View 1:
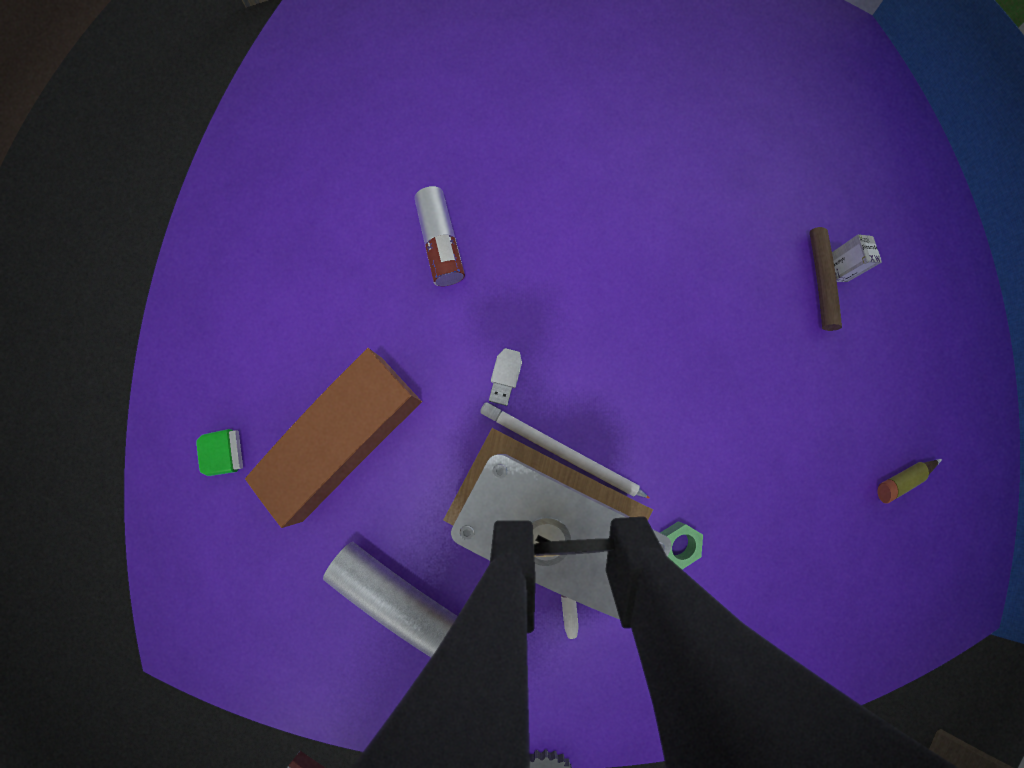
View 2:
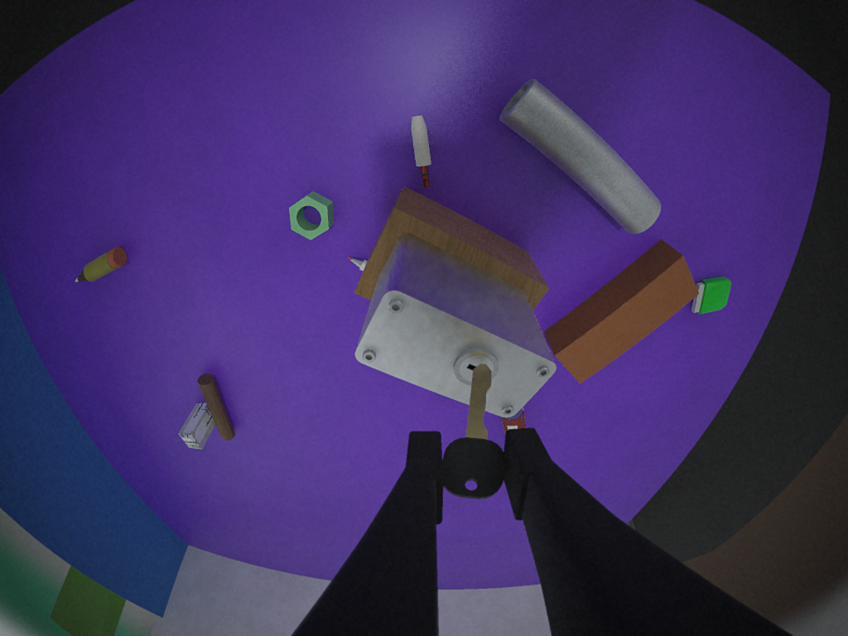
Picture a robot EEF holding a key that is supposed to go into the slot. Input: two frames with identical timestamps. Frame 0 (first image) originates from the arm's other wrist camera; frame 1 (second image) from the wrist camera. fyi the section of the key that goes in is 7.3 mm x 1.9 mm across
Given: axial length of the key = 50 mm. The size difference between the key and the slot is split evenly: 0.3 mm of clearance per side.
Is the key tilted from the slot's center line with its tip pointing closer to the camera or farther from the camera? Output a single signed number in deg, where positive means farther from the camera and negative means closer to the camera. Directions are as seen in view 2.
-14

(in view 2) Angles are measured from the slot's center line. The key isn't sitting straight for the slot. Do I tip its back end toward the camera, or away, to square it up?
Toward

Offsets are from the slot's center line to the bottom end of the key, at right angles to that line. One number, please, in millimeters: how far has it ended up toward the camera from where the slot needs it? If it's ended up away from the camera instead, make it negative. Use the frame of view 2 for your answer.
+3.4 mm

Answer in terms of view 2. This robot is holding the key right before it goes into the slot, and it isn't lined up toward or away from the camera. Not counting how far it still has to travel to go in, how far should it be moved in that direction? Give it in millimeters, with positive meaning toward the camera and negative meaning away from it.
-3.4 mm

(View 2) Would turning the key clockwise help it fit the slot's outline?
Yes.

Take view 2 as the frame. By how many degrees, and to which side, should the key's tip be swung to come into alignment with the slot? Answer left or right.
11 degrees, left

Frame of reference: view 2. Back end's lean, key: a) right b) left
b

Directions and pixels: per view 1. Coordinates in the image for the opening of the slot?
[546, 542]

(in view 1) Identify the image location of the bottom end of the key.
[540, 554]

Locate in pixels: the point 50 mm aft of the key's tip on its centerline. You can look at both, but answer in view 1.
[583, 545]

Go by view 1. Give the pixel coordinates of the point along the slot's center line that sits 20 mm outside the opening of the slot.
[551, 555]

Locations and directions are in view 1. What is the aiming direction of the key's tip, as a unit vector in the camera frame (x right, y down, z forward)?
[-0.14, 0.42, 0.90]

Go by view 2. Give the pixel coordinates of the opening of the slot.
[476, 369]

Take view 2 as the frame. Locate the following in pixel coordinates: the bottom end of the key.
[483, 365]

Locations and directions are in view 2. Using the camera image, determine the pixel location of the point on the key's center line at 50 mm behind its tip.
[469, 496]

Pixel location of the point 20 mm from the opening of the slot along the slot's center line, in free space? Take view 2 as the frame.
[481, 406]

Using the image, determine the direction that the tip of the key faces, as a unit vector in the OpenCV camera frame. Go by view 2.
[0.16, -0.74, 0.65]

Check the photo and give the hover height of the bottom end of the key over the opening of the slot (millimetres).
2.2 mm

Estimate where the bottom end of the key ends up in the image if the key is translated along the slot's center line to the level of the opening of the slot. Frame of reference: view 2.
[482, 361]

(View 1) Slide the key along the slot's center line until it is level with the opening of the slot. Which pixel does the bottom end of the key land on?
[540, 552]

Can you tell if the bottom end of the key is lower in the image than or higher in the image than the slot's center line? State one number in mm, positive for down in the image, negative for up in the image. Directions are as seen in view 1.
3.8

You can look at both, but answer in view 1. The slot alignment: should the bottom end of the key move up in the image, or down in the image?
Up
